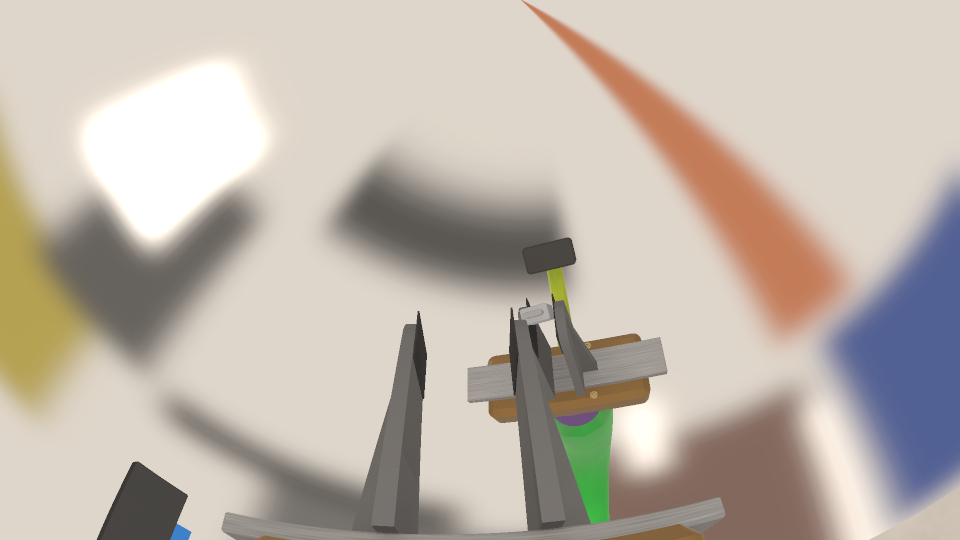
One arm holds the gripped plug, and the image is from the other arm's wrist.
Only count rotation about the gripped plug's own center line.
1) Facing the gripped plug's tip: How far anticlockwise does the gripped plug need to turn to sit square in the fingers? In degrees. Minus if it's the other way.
-6
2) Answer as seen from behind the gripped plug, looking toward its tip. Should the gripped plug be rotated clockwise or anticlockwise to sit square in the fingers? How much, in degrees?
anticlockwise, 6°
